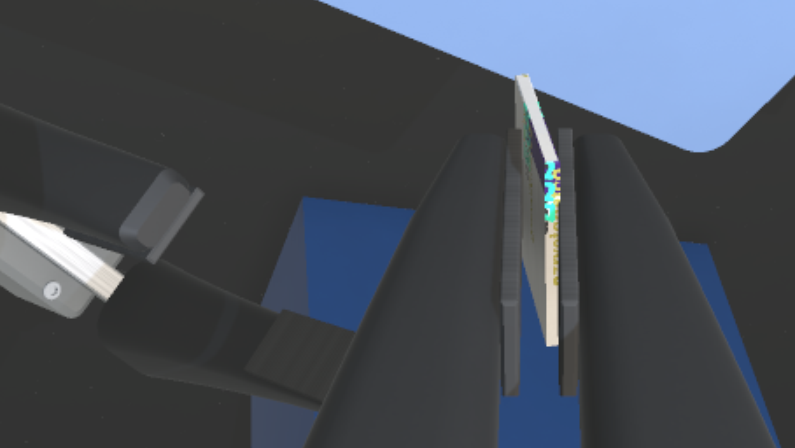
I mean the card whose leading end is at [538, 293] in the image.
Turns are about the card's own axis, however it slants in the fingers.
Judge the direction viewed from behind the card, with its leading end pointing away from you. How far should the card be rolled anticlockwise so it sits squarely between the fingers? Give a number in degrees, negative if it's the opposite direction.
-11
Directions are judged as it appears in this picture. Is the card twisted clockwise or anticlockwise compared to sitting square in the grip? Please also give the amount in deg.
Anticlockwise, 11 degrees
